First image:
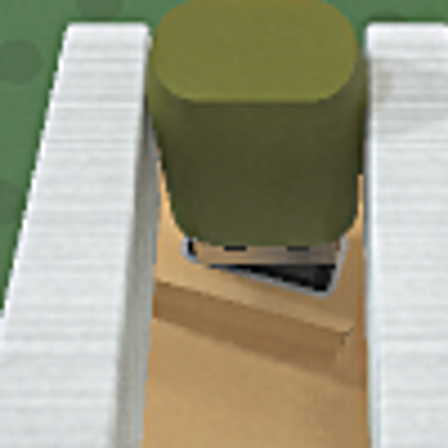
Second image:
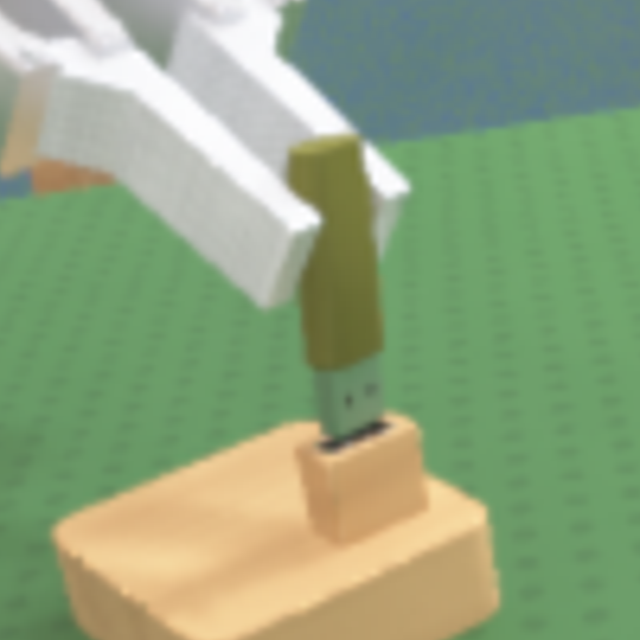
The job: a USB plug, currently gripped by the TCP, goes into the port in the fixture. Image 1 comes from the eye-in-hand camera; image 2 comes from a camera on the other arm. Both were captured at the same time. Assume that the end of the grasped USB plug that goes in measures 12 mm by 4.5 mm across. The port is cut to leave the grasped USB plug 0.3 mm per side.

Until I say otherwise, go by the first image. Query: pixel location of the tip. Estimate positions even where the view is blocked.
(267, 238)

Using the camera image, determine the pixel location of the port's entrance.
(264, 245)

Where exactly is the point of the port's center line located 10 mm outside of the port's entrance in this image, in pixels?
(272, 216)

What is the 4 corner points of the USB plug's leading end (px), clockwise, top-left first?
(197, 213), (338, 213), (338, 264), (197, 264)

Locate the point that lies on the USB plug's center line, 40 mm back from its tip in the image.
(257, 87)

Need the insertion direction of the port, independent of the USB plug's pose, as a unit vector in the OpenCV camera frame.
[-0.08, 0.28, 0.96]

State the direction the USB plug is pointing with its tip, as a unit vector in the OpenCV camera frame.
[0.00, 0.30, 0.95]

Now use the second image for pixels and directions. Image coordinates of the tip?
(353, 424)

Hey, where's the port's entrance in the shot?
(355, 436)

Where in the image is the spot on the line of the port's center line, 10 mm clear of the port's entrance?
(345, 381)

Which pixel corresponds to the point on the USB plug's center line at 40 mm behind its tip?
(329, 190)

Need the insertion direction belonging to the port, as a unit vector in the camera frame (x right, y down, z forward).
[0.14, 0.88, 0.46]

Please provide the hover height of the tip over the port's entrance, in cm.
0.22 cm

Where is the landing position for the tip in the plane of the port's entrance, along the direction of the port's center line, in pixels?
(355, 436)

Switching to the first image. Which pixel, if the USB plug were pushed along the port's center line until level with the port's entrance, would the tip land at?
(266, 244)

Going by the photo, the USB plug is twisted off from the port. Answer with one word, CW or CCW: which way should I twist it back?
CW

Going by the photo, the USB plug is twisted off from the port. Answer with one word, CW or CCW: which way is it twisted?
CCW

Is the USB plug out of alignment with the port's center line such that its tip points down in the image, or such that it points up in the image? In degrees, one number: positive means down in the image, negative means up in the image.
+1

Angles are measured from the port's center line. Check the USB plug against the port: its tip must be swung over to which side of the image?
Left

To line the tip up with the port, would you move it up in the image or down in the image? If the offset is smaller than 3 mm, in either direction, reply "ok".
ok
